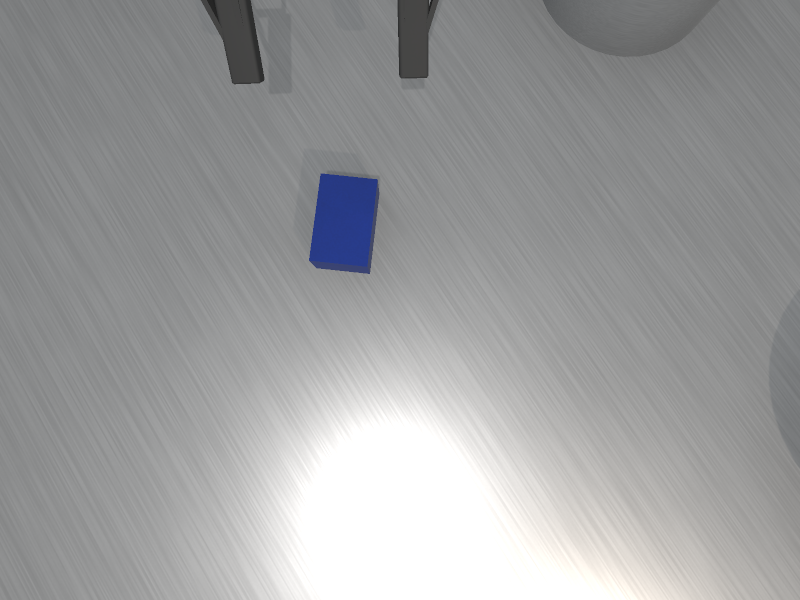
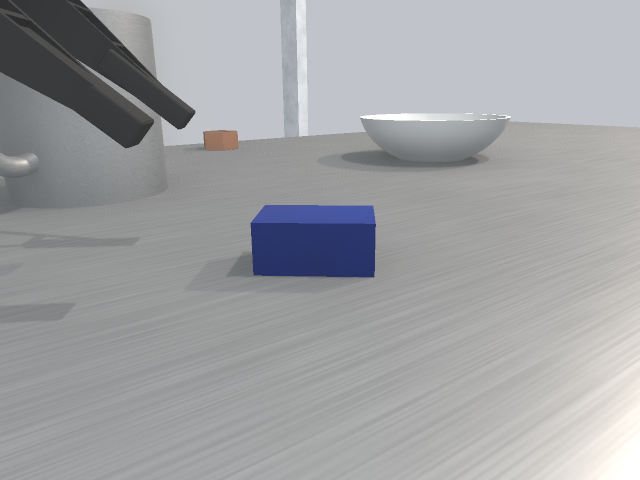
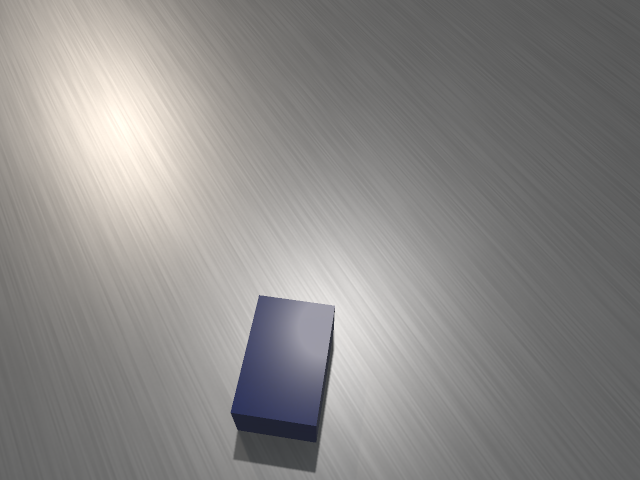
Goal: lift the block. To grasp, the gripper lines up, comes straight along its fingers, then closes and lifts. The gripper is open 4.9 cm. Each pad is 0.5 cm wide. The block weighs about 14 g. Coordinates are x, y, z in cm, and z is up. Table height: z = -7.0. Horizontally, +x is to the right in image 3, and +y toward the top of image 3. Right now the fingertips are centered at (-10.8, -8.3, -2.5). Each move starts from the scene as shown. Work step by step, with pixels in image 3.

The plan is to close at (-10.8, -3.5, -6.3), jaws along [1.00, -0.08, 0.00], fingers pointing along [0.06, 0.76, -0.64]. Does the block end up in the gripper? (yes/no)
Open fingertips: (206, 349) and (363, 362)
Their height above the table: 0.7 cm
Way in: clear.
The fingers overlap it by 1.9 cm from their tips.
Width at the pads: 2.4 cm
Once gripped, the pads press on it head-on.
Weight: about 14 g
Center of mass: (286, 367)
The pads can hold that.
Answer: yes

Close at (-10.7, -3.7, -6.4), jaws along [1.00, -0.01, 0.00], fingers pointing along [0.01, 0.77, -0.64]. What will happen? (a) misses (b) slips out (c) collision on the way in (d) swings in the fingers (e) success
Open fingertips: (208, 360) and (366, 362)
Their height above the table: 0.6 cm
Way in: clear.
The fingers overlap it by 1.9 cm from their tips.
Width at the pads: 2.6 cm
Once gripped, the pads press on it head-on.
Weight: about 14 g
Center of mass: (286, 367)
The pads can hold that.
Answer: e
